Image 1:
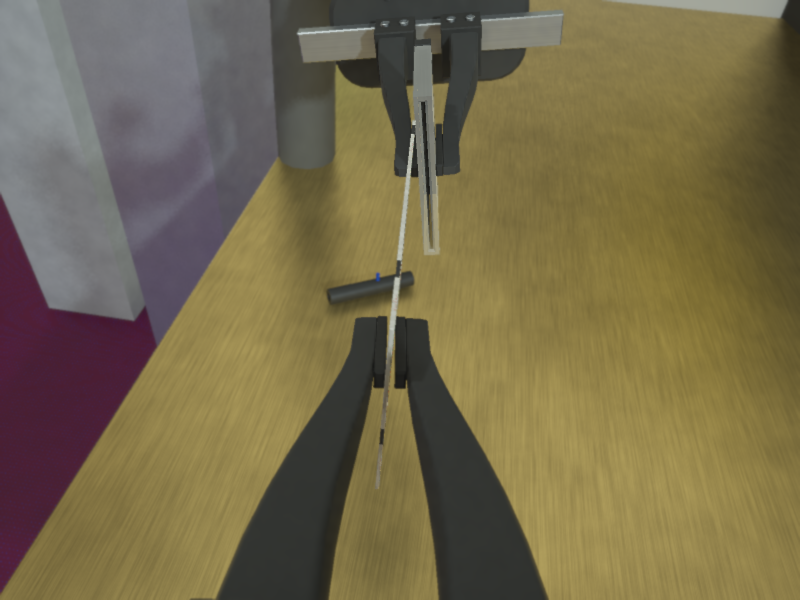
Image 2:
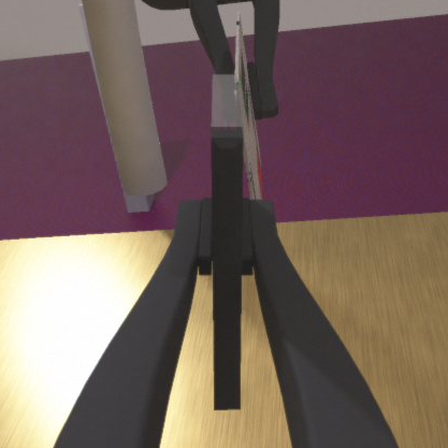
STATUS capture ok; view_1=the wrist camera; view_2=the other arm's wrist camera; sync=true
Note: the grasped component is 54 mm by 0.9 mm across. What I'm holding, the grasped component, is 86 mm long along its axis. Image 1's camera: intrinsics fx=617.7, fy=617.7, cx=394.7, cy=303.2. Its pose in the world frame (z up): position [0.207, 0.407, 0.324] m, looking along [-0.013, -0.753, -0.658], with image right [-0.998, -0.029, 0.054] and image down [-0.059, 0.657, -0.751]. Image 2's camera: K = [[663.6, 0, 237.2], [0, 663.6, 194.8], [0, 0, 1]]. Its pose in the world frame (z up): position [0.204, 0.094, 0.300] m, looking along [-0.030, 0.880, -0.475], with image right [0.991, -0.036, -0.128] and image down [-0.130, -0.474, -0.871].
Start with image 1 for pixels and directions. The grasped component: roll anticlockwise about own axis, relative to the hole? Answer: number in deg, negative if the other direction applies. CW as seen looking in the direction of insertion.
-8.8

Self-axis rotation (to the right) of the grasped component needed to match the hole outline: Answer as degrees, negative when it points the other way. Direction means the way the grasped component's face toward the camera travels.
-8.8

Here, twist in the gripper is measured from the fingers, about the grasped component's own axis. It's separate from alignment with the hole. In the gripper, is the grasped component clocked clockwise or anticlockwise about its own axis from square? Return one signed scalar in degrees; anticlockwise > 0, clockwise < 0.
-2.6

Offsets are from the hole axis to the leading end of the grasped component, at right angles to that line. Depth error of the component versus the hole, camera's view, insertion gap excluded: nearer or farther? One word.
farther

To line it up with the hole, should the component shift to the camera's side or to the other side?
the camera's side

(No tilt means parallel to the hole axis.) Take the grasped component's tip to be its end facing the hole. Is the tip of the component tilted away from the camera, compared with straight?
Yes

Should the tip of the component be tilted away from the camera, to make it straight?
No

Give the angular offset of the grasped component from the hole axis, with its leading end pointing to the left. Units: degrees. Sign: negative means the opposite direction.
-2.2

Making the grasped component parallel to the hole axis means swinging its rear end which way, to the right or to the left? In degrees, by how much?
2.2° right

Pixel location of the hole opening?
(427,183)

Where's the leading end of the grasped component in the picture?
(406,200)

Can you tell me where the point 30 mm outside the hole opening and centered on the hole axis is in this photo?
(428,244)

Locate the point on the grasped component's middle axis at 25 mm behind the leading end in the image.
(401,248)

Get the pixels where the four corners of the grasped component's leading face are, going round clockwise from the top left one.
(412,124), (415,124), (401,264), (399,264)

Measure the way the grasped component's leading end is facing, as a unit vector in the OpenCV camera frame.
[0.07, -0.66, 0.74]

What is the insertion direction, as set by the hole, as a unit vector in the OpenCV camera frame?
[0.03, -0.70, 0.71]

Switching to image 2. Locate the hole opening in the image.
(224,194)

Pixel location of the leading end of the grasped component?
(252,197)

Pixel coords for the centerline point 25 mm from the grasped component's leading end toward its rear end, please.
(250,155)

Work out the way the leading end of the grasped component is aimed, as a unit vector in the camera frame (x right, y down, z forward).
[-0.01, 0.47, -0.88]

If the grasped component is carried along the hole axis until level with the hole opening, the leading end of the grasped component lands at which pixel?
(252,205)

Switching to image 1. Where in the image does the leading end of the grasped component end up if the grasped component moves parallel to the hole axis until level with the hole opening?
(406,192)
